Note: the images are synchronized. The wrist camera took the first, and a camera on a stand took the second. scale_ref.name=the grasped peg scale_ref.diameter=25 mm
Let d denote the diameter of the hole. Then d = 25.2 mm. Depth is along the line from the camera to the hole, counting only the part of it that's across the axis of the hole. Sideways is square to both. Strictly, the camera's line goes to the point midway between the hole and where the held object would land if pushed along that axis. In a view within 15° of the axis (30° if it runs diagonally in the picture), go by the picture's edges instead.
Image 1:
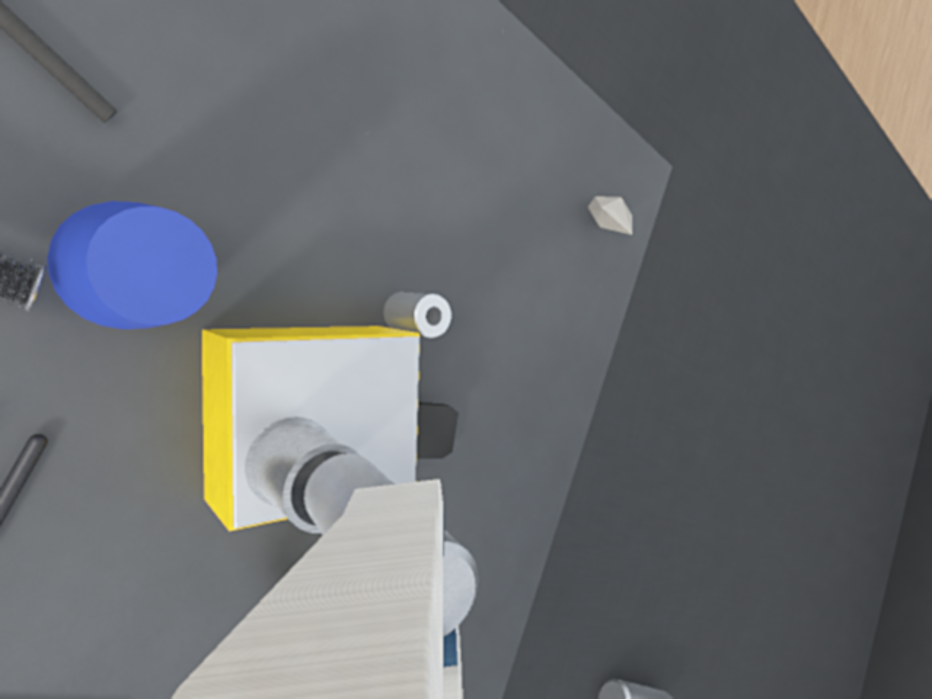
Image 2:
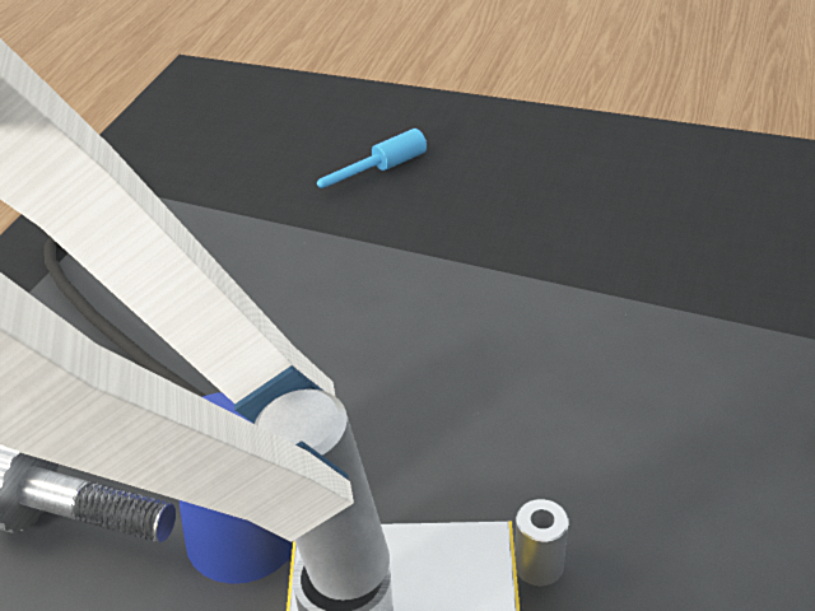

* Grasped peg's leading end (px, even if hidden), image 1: [341, 489]
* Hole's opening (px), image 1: [328, 488]
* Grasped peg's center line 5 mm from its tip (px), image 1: [346, 494]
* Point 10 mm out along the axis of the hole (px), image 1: [341, 497]
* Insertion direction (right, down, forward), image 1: [-0.59, -0.11, 0.80]
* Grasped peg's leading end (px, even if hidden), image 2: [350, 566]
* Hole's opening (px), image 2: [341, 576]
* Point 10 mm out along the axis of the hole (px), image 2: [339, 556]
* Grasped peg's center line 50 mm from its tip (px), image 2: [313, 465]
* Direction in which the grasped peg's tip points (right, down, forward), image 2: [0.16, 0.71, 0.68]
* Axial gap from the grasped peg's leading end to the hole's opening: 4 mm
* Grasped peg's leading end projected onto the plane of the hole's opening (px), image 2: [351, 574]
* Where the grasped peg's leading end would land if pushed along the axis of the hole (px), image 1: [336, 485]

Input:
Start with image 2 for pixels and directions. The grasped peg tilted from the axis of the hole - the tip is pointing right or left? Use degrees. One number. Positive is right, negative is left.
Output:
8

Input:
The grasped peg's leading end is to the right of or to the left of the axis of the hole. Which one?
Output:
Right

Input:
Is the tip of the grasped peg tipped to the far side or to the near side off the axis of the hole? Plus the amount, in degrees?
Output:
Far side, 1°

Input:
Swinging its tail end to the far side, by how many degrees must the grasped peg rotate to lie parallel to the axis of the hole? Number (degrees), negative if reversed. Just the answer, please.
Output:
1

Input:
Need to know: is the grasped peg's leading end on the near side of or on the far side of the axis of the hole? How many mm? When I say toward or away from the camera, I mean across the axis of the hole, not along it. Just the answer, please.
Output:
0 mm

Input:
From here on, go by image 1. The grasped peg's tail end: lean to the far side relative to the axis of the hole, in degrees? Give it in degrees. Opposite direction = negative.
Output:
-4
